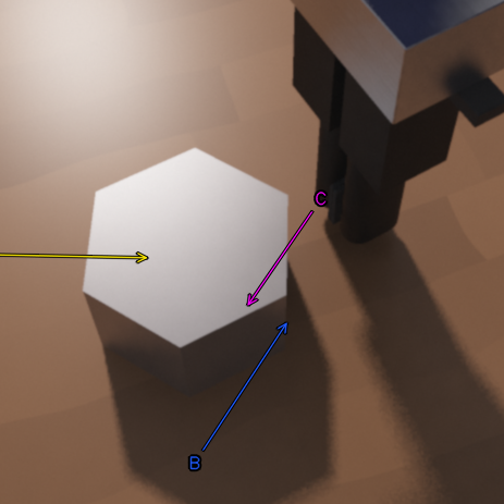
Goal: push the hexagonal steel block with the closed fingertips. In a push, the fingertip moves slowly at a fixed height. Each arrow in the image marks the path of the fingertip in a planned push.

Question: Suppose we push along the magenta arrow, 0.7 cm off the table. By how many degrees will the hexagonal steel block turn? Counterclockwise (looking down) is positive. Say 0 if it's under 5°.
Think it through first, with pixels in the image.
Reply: The push goes from (312, 211) to (248, 304).
In the image, it goes mostly down.
The center of mass is at (192, 272). Projected to the push's height, it's at (195, 291).
The push's line passes right of the center of mass.
Pushing down, right of the center of mass, turns it clockwise.
Answer: -32
